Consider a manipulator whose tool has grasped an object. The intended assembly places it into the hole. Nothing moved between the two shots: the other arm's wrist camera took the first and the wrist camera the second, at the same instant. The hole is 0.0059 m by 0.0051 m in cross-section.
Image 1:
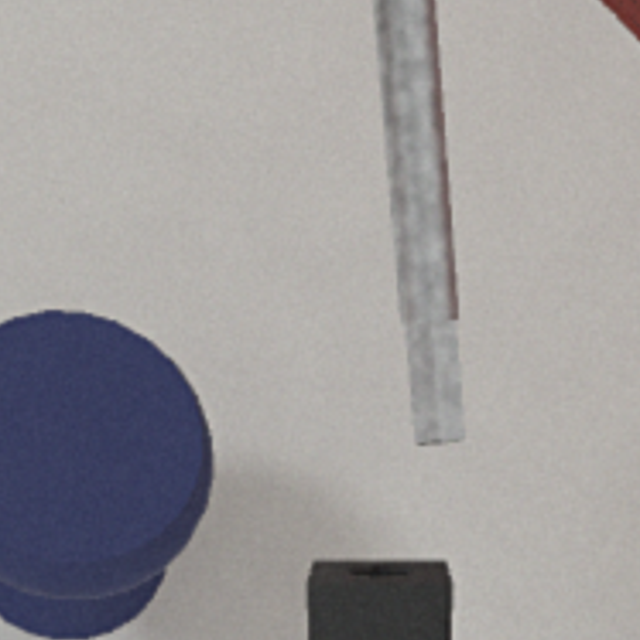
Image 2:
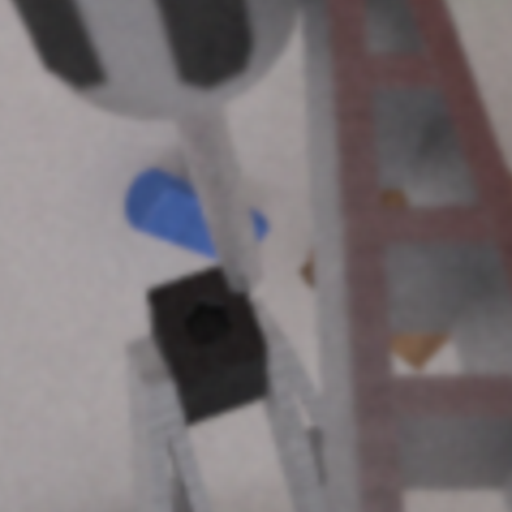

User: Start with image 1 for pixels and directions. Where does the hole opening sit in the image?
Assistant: (379, 571)
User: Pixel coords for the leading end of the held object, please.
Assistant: (439, 442)
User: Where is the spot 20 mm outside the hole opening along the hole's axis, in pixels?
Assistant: (380, 336)
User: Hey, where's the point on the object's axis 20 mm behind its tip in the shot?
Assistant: (419, 194)
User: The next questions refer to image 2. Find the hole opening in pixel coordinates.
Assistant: (207, 321)
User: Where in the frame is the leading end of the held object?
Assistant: (244, 275)
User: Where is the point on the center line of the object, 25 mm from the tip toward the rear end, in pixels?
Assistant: (227, 216)
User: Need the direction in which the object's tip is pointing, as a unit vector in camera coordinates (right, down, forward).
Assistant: [0.10, 0.43, 0.90]
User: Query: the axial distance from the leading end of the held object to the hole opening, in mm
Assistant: 11
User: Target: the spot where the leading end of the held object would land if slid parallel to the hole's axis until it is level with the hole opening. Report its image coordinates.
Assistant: (244, 303)
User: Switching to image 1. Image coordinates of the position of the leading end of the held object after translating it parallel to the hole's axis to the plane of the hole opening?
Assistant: (438, 570)
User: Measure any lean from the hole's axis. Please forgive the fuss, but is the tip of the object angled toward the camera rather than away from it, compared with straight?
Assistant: No
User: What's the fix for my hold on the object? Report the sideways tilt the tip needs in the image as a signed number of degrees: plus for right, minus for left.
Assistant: -6°
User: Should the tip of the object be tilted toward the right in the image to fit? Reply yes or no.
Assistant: no
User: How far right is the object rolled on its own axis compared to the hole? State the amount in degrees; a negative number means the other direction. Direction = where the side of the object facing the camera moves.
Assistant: 0
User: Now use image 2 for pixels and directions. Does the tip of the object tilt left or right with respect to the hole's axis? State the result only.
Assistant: right
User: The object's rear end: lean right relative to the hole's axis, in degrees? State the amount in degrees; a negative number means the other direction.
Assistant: -5
